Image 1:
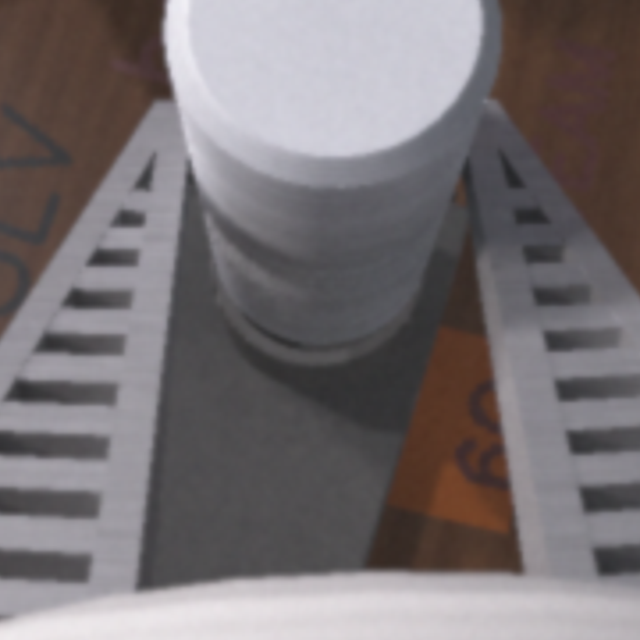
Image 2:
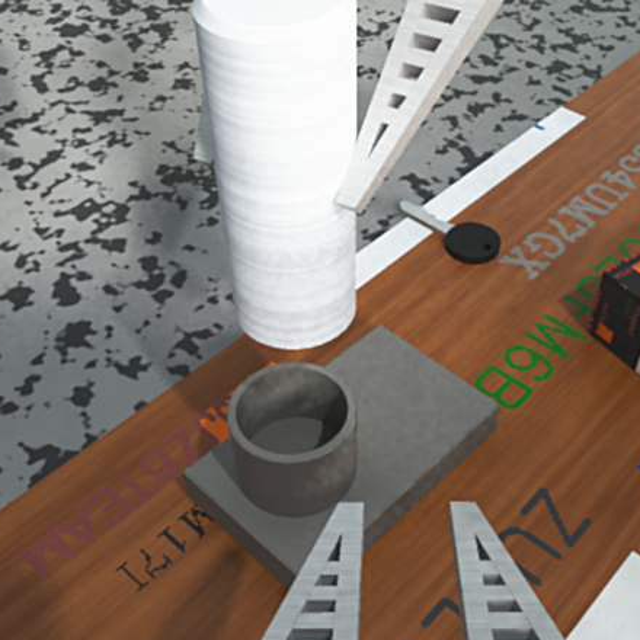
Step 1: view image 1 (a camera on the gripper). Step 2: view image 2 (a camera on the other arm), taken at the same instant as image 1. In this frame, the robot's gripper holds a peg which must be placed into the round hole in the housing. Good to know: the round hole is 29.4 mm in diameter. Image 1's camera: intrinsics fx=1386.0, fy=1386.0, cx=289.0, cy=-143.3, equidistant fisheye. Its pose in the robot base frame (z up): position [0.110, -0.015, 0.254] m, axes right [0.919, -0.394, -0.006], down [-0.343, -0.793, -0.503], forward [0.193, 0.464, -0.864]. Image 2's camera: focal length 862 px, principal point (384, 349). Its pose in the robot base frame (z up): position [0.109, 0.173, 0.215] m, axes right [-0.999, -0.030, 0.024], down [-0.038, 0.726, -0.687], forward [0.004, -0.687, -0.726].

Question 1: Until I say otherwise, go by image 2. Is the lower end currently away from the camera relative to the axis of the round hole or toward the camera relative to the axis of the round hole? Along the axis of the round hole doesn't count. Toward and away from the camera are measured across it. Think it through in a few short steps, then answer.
Image 2: lower end at (296, 311), round hole at (292, 409)
Image 1: lower end at (320, 243), round hole at (318, 261)
Let g be the gap along the axis, d the offset away from image 2's camera, and s the offset to the right in image 2
s ≈ 2.8 mm
In image 2 it looks 23.2 mm out along the axis: 0.64 g + 0.77 d - 0.01 s = 23.2
In image 1 it looks 2.4 mm out along the axis: 0.23 g - 0.79 d - 0.57 s = 2.4
Solving: g = 31.4 mm, d = 4.1 mm
=> away

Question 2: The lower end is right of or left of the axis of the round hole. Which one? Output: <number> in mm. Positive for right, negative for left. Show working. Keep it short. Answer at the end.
Lower end at (296, 311), round hole at (292, 409)
Gap along the axis ≈ 31.3 mm
Pushed straight in, it lands at (301, 396)
Its miss has a component of 10.8 px right
Scale that way ≈ 3.81 px/mm
Offset = 10.8 / 3.81 = 2.8 mm
=> 2.8
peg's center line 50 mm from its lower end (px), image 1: (328, 122)
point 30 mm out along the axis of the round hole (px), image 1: (321, 210)
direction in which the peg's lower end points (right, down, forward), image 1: [0.01, 0.50, 0.86]
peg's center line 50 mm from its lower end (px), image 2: (283, 128)
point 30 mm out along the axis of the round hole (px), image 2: (285, 328)
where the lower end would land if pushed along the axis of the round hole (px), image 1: (317, 292)

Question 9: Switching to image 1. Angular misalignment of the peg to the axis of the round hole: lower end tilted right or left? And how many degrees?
0°
